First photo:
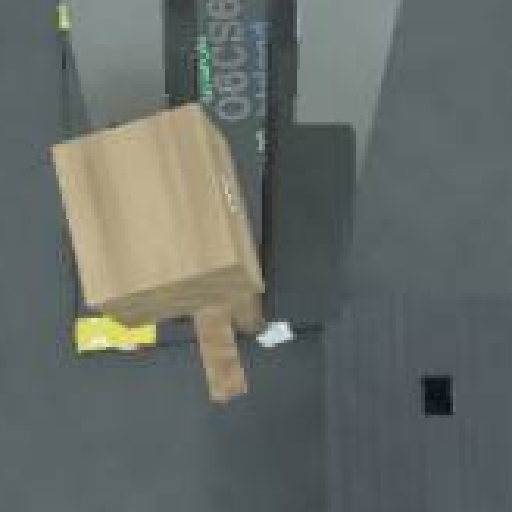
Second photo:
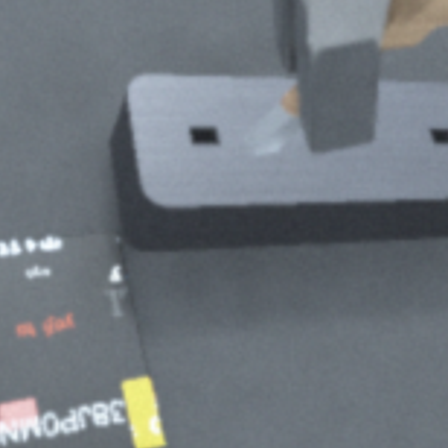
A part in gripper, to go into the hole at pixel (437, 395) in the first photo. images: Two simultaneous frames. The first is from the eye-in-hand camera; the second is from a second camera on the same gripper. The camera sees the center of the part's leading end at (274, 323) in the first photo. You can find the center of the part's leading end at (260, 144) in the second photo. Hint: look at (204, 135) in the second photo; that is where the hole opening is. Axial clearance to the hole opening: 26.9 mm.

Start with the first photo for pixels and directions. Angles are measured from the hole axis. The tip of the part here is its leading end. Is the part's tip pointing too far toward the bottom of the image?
No
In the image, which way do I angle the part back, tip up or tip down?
Tip down
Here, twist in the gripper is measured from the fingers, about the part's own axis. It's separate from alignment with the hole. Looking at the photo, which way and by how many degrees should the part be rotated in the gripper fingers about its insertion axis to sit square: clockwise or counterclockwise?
clockwise, 14°
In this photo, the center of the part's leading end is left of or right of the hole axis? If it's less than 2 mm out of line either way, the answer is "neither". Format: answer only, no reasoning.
left
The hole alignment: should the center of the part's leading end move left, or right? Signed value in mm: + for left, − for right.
-19.5
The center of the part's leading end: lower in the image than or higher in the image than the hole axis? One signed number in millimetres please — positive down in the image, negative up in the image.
-2.0
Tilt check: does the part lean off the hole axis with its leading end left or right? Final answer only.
right
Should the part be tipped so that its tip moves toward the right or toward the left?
Its tip should move toward the left.
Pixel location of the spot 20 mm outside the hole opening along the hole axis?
(447, 353)
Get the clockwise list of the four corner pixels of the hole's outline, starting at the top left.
(421, 376), (450, 375), (452, 414), (423, 414)
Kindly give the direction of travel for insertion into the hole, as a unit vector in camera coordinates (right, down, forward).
[0.08, 0.31, 0.95]
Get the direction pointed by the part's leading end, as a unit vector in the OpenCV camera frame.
[0.20, 0.18, 0.96]
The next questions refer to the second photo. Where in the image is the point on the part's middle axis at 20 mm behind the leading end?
(324, 82)
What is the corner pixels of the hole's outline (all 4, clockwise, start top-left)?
(189, 127), (216, 127), (219, 144), (192, 144)
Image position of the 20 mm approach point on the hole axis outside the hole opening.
(236, 69)
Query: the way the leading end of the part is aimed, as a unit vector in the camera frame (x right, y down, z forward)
[-0.49, 0.47, 0.74]
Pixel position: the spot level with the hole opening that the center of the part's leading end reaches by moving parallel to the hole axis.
(212, 230)
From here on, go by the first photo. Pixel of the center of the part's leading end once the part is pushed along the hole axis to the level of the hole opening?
(284, 383)
